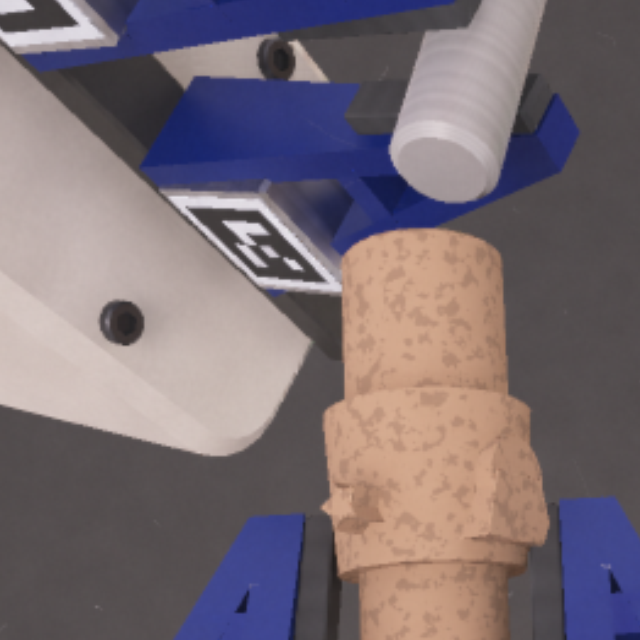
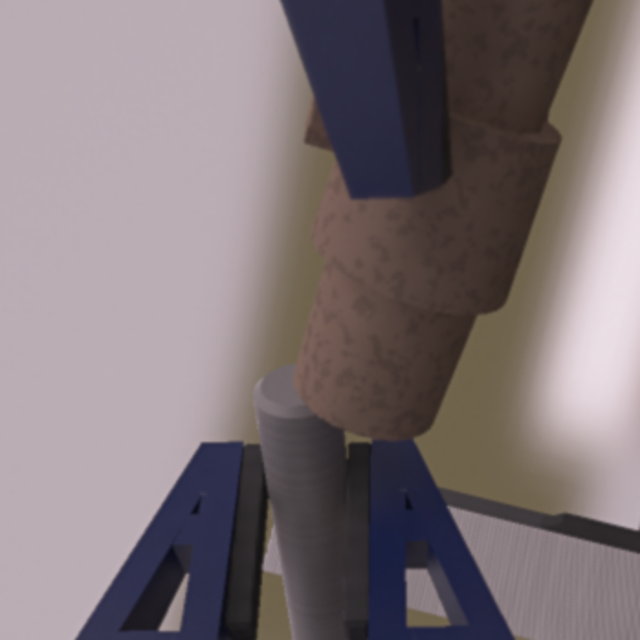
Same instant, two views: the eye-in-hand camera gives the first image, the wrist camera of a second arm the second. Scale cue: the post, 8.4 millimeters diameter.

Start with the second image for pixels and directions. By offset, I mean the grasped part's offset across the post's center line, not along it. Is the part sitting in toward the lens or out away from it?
in

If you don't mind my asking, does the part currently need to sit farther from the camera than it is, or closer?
farther

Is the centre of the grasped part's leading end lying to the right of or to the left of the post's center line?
Right

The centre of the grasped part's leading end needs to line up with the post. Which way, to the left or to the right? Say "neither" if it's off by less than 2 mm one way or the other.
Left

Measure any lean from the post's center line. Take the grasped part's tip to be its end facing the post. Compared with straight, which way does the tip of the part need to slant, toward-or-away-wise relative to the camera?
Away from the camera

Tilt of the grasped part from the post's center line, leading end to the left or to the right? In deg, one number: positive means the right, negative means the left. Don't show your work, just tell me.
-20

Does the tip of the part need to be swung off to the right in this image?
Yes.
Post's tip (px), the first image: [442, 171]
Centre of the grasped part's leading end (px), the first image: [422, 261]
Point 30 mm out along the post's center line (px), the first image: [336, 534]
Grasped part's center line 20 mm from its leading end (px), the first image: [431, 506]
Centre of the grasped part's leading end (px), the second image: [364, 398]
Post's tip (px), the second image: [296, 384]
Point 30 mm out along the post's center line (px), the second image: [254, 30]
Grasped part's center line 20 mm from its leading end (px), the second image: [441, 174]
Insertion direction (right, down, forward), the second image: [0.02, 0.73, 0.68]
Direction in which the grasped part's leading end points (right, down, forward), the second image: [-0.31, 0.76, 0.57]
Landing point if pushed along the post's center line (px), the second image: [365, 418]
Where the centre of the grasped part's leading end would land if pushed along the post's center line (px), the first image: [428, 239]

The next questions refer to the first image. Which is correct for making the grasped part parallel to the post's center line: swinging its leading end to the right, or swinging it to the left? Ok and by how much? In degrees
17 degrees right

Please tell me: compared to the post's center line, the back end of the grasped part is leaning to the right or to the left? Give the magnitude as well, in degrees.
17 degrees right
